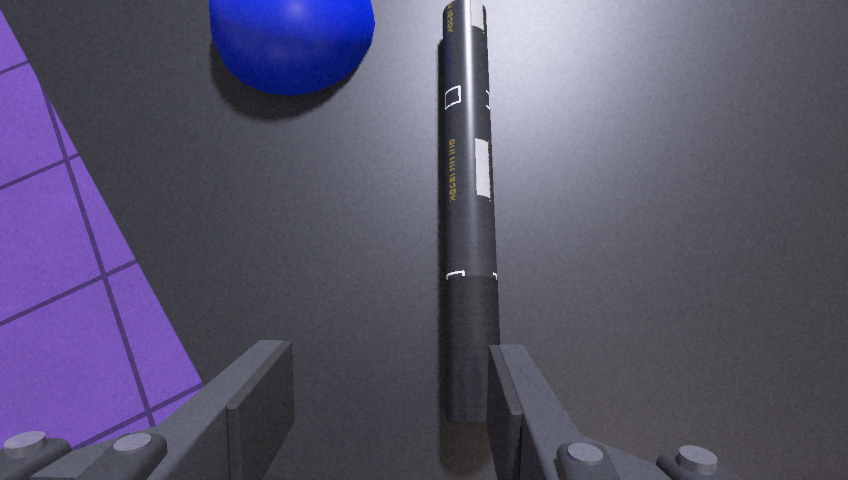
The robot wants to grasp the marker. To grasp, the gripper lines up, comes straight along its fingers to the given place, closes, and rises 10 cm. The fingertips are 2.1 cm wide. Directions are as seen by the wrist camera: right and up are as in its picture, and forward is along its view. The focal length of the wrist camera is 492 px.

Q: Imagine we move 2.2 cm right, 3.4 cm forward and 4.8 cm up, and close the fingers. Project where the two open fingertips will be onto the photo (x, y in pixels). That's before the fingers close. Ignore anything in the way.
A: (393, 196) and (544, 198)

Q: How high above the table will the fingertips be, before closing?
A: 1.4 cm

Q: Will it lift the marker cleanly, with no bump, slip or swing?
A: Yes.
